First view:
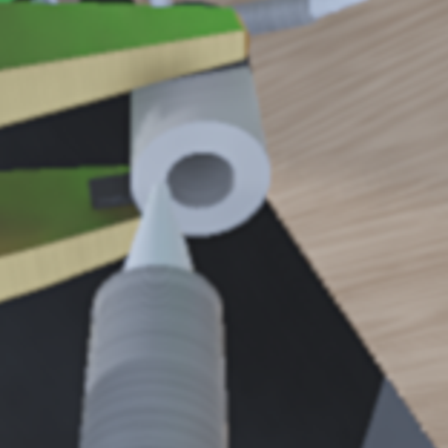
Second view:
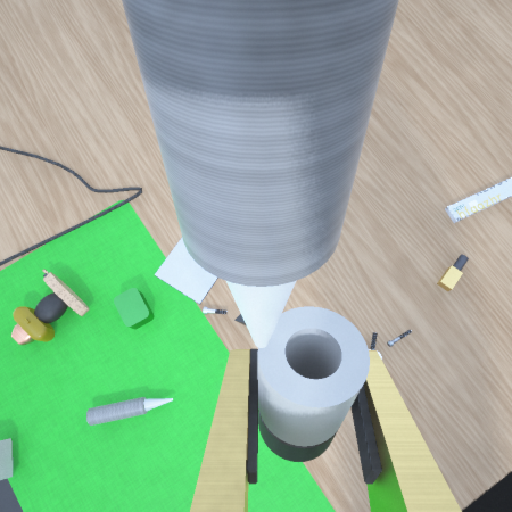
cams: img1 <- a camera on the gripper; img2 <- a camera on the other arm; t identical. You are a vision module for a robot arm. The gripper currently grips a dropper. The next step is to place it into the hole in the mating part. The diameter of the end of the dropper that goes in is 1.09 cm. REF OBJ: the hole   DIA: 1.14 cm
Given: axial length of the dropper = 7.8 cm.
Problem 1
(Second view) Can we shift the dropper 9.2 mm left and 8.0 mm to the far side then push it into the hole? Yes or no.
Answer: No. That move goes the wrong way. Tilt the dropper's tail end 2° to the far side, pivoting on its tip. Shift the dropper 9.2 mm right and 8.0 mm to the far side. Then push it straight in.
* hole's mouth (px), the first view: (200, 180)
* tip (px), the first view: (160, 188)
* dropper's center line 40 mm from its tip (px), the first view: (154, 396)
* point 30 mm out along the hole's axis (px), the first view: (212, 307)
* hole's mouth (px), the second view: (313, 352)
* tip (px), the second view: (261, 341)
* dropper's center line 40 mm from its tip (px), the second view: (260, 76)
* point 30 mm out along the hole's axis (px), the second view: (338, 248)
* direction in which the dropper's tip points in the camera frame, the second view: [0.00, 0.58, 0.81]
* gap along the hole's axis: 15.5 mm
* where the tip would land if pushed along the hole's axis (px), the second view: (261, 382)
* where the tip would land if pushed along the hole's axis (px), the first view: (157, 129)
